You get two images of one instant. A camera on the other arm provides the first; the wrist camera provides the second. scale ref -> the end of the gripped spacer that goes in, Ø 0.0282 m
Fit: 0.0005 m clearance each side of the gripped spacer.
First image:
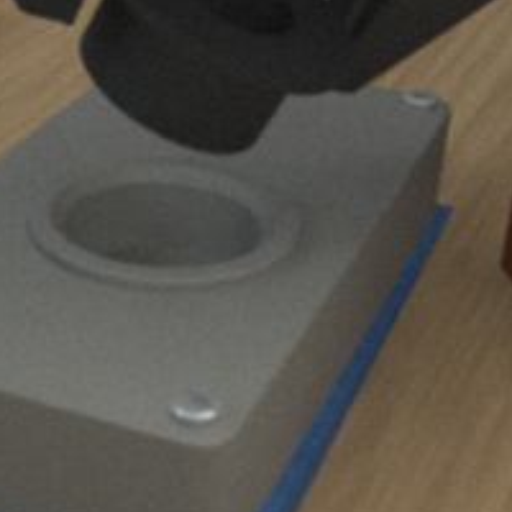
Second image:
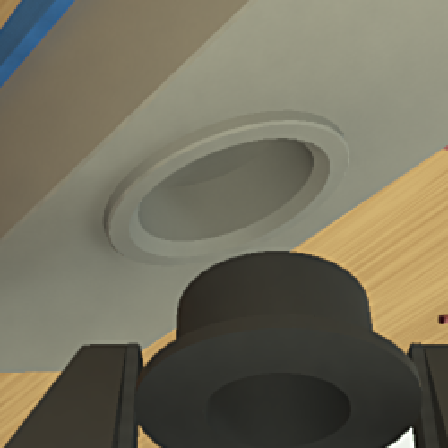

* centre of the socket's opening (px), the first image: [163, 212]
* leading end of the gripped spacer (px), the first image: [171, 85]
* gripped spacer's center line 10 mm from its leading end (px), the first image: [206, 26]
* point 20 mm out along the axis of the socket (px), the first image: [170, 82]
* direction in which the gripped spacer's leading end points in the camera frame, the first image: [-0.44, 0.66, 0.61]
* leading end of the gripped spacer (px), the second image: [272, 315]
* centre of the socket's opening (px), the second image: [231, 203]
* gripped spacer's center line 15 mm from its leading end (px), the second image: [276, 404]
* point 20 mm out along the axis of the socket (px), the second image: [275, 317]
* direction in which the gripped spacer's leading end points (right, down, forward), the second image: [0.00, -0.77, 0.64]
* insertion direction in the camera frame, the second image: [-0.33, -0.88, 0.35]
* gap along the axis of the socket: 19.5 mm
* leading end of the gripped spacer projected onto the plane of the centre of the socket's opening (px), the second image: [229, 204]
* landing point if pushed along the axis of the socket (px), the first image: [164, 212]
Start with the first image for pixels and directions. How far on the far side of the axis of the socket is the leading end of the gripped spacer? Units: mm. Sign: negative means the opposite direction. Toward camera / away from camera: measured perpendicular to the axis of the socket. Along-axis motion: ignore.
0.2
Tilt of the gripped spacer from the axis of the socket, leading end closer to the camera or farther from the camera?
farther
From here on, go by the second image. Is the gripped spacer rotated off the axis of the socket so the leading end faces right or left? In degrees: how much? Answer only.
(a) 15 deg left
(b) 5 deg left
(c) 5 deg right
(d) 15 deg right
d
